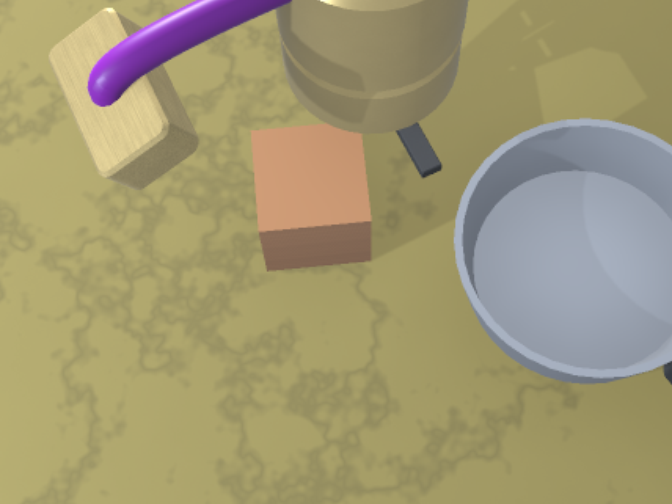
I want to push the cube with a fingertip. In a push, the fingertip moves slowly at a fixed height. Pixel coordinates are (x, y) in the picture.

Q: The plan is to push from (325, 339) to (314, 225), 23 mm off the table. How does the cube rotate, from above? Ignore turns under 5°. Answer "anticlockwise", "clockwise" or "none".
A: none
